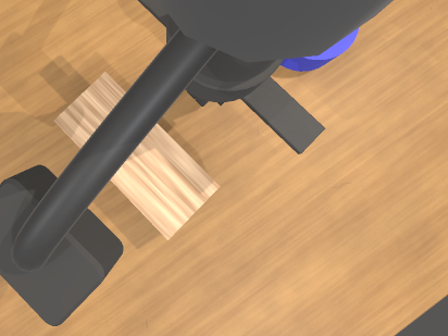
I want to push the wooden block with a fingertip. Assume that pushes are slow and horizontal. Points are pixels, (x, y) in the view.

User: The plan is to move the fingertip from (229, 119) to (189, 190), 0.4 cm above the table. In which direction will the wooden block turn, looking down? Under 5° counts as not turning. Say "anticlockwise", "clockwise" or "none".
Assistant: clockwise
